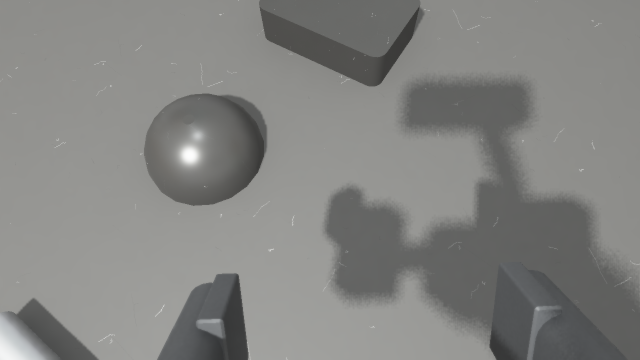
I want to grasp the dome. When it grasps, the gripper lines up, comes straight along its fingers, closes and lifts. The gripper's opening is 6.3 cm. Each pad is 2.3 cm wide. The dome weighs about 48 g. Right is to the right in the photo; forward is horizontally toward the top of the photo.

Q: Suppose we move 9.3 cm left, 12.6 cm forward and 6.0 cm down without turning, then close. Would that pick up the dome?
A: No.

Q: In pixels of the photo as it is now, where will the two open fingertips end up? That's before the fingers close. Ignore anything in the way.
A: (109, 82) and (228, 77)

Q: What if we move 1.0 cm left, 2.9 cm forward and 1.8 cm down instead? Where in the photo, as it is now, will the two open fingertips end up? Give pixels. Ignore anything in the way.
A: (230, 232) and (424, 224)

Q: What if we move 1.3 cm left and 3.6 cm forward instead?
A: (211, 186) and (425, 177)
